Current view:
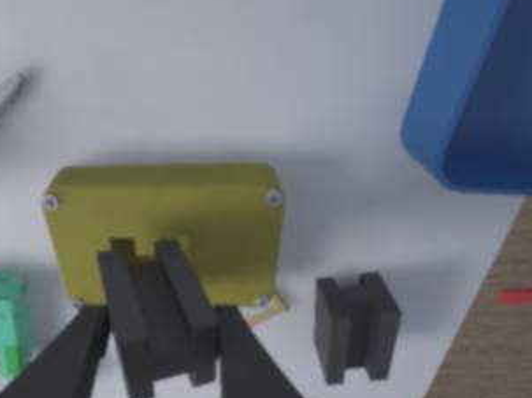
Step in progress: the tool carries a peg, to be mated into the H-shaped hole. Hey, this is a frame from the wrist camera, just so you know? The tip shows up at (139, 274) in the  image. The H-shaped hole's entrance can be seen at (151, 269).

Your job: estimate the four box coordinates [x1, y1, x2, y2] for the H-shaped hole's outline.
[109, 237, 190, 298]

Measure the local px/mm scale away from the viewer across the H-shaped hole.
1.7

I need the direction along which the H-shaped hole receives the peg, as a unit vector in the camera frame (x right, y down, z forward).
[0.00, -0.62, 0.78]

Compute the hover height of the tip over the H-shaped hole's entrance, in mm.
11.8 mm

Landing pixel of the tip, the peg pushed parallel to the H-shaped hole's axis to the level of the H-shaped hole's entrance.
(142, 259)

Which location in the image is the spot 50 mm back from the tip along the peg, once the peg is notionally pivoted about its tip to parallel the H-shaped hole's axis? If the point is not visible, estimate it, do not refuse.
(123, 364)

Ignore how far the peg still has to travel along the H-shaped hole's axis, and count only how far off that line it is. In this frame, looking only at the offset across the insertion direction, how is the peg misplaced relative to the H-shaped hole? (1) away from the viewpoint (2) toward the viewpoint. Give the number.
2

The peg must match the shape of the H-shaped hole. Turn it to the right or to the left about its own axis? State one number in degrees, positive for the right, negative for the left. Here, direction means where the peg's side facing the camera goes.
-1.0

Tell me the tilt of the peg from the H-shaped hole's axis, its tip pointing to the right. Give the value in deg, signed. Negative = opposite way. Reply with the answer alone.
-18.6
